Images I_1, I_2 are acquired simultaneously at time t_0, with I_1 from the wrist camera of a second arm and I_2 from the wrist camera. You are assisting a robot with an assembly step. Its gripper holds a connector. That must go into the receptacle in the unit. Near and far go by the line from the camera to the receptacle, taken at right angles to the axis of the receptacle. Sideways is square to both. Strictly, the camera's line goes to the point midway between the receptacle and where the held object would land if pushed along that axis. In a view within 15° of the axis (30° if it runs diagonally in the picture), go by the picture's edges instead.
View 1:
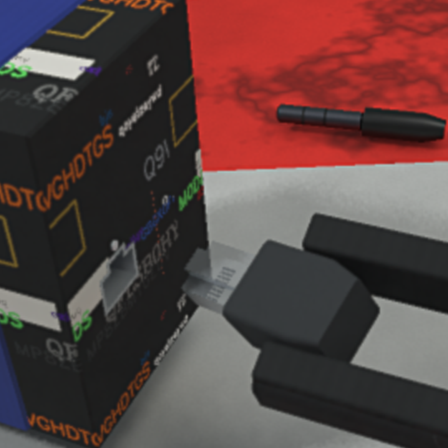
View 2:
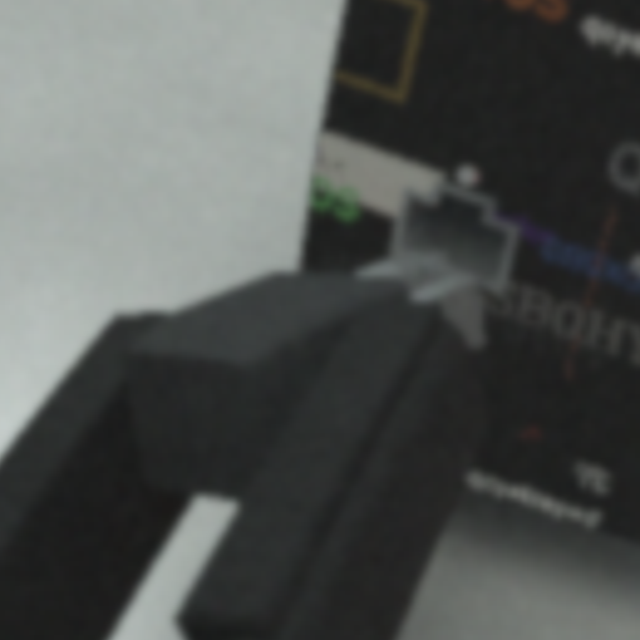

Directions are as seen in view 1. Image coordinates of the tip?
(204, 272)
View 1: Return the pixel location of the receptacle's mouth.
(119, 278)
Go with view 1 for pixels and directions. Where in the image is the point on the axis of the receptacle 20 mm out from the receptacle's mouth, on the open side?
(207, 301)
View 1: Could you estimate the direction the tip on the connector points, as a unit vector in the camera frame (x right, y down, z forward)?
[-0.73, -0.28, 0.63]
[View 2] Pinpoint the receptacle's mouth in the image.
(453, 240)
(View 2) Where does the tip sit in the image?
(435, 306)
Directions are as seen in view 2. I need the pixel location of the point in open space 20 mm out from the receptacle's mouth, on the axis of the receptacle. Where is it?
(391, 339)
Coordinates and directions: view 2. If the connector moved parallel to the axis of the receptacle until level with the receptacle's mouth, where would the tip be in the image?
(488, 218)
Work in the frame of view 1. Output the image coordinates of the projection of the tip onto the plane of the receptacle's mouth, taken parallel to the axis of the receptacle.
(125, 252)
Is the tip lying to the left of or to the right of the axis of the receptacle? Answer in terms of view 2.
Right
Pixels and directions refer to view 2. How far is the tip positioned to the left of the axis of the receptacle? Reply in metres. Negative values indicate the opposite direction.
-0.0021
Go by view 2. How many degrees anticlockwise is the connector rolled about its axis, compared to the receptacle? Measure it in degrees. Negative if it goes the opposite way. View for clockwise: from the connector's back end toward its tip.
24
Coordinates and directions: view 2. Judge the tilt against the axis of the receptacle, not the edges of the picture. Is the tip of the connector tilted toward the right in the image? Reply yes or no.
yes
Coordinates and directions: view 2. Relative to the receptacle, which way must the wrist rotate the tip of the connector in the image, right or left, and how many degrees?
Left, 20 degrees
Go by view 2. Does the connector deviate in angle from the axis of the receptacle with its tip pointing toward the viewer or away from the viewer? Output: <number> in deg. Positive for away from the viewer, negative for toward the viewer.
5
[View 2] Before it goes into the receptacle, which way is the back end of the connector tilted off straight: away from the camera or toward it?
The back end is tilted 5° toward the camera.
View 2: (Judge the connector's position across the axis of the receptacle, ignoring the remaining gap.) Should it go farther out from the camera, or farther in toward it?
Farther out from the camera, 5.0 mm.
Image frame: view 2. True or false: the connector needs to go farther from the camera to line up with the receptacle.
True
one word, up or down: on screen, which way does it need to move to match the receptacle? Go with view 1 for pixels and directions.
down
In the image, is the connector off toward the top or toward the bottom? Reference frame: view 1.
Top
